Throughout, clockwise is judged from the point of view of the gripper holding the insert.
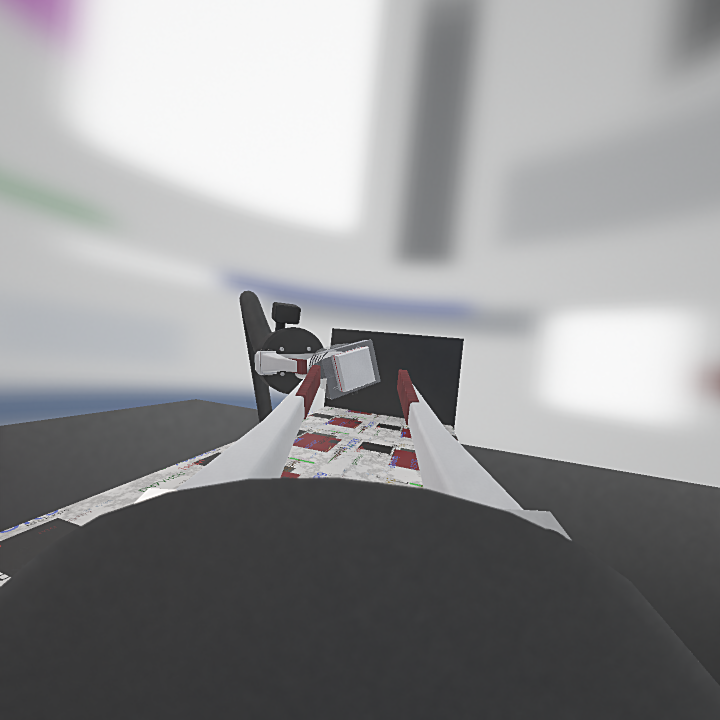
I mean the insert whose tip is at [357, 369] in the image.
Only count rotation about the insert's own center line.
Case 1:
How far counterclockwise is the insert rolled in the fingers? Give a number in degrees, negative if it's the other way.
-13
